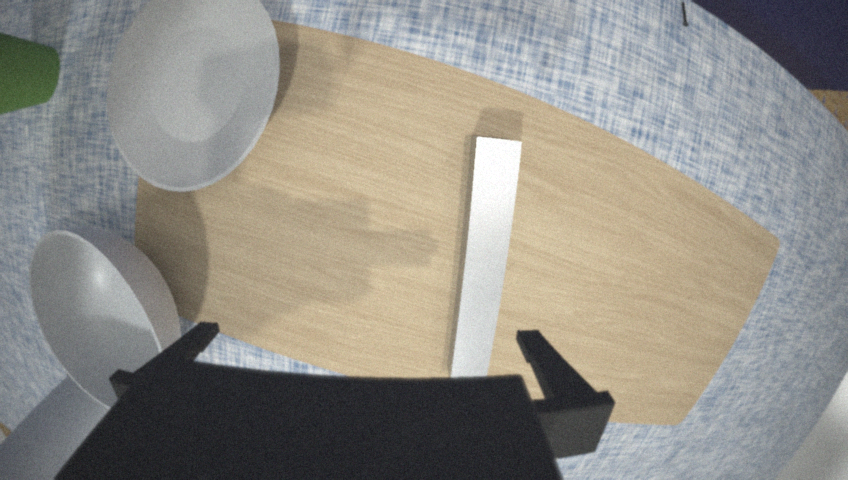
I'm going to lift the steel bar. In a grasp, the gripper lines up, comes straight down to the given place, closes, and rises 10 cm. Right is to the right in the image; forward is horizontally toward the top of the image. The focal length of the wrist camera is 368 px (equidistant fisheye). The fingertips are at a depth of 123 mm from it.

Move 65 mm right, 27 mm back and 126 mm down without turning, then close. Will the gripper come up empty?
No

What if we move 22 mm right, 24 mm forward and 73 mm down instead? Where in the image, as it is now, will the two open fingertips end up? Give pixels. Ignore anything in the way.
(312, 216) and (523, 218)

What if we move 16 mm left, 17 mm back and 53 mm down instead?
(244, 303) and (454, 309)
